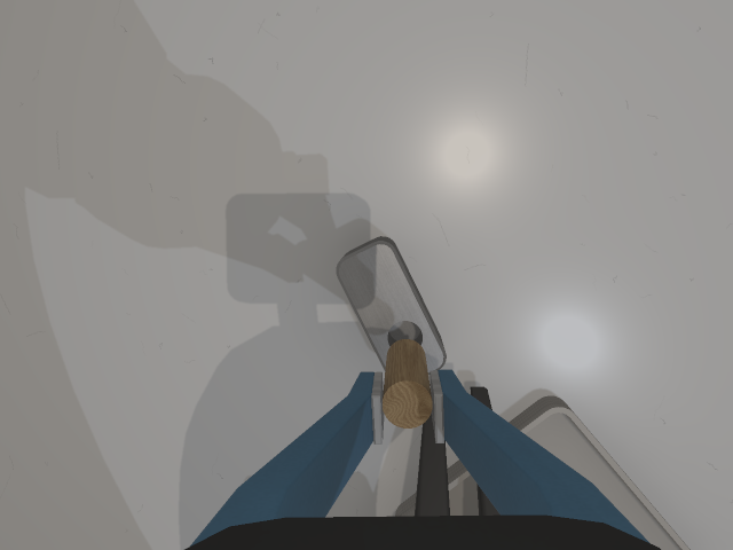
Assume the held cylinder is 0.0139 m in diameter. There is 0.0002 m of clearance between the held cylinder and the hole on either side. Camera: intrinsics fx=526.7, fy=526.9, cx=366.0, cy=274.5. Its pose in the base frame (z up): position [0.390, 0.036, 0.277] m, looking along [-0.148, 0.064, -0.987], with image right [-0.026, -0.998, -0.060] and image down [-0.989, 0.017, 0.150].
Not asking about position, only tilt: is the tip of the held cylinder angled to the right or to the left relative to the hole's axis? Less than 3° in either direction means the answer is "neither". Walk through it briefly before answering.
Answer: Tip at (406, 357)
30 mm back along its center line: (406, 388)
If it were straight, that would be at (407, 388)
The difference has a component of 0.6 px to the left
At about 3.35 px/mm, that's 0.6 / 3.35 = 0.2 mm
Its tail end leans asin(0.2 / 30) = 0° that way
Answer: neither

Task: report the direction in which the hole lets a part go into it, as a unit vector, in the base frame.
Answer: [0.00, 0.00, -1.00]

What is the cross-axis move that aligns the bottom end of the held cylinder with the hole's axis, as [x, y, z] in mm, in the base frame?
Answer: [0.0, 0.0, 0.0]

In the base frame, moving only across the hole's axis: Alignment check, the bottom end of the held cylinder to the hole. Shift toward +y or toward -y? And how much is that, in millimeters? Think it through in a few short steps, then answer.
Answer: Move to the right ≈ 0.0 mm, along [0.03, -1.00, 0.00]
Move further from the camera ≈ 0.0 mm, along [-1.00, -0.03, 0.00]
y: 0.0 × -1.0 + 0.0 × -0.03 = 0.0 mm
Answer: 0.0 mm

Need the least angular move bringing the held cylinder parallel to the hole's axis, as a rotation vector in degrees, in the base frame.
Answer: [0, 0, 0]

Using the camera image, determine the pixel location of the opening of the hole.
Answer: (405, 337)

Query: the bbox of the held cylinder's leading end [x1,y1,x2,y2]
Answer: [386, 339, 425, 376]

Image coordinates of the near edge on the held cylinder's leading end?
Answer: (405, 339)

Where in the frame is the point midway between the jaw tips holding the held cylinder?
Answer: (406, 392)

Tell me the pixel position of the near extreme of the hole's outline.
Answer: (404, 320)

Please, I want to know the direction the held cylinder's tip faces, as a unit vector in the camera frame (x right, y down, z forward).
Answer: [0.07, -0.15, 0.99]

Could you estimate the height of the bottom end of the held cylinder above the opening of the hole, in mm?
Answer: 26.6 mm

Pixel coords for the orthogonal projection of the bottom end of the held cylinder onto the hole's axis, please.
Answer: (406, 357)

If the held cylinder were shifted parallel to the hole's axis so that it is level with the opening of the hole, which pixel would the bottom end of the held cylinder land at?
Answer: (405, 337)
